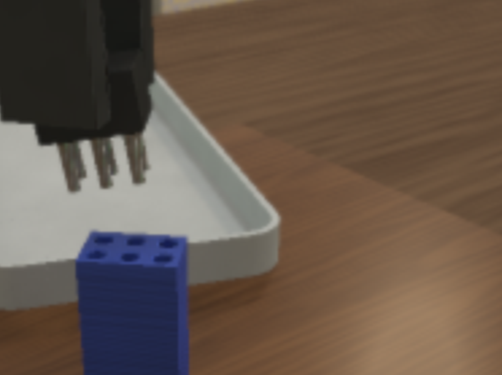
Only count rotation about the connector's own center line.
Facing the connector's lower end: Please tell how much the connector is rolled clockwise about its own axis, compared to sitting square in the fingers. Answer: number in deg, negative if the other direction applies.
13.2

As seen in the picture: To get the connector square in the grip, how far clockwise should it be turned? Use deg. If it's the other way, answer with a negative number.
13.2

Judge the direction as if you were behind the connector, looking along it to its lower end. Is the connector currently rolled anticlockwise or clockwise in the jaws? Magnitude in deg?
13.2 degrees anticlockwise

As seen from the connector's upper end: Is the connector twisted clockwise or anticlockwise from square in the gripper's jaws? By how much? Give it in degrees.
13.2 degrees anticlockwise
